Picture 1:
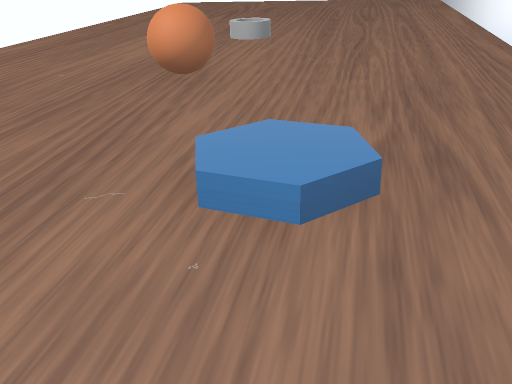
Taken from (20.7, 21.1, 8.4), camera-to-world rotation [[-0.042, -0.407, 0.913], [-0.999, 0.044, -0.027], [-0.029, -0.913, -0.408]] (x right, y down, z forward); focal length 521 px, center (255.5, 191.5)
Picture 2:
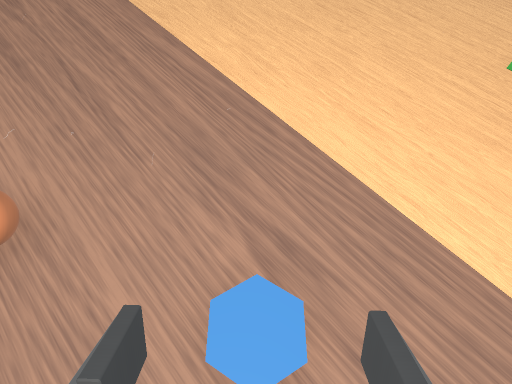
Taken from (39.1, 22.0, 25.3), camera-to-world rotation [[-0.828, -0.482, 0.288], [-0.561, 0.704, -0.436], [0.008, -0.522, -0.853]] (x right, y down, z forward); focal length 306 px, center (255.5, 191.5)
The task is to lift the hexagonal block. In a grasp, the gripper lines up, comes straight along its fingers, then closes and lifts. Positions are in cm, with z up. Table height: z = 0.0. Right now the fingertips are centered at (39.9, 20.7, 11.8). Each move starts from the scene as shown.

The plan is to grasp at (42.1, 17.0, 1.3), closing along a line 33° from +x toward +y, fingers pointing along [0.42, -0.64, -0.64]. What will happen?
It's held firmly, and lifts cleanly.

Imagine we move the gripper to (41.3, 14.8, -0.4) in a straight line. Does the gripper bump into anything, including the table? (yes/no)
yes

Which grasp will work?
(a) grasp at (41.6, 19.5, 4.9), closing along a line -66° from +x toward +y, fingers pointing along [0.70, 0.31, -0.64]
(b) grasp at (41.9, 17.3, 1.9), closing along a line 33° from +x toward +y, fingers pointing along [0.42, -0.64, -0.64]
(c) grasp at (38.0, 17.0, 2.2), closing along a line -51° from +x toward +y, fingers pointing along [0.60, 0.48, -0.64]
(b)

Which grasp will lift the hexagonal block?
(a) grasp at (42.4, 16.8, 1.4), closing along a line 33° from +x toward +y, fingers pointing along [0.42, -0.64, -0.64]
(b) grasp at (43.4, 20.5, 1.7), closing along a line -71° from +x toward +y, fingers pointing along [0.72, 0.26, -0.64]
(a)

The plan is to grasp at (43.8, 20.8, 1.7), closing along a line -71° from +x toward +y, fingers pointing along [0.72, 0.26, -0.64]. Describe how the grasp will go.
It slips out of the fingers as they lift.

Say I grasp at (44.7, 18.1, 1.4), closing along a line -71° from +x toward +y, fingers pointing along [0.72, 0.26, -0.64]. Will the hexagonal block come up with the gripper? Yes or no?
No

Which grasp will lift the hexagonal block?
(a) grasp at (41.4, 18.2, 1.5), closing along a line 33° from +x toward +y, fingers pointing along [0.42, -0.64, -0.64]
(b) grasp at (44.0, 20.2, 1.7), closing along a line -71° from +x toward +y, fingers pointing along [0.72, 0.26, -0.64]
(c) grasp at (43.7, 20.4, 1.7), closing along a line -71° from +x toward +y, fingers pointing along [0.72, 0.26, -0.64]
(a)

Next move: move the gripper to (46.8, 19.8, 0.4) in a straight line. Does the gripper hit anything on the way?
Yes.

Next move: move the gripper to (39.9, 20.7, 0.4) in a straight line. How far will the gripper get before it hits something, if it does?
About 11.0 cm
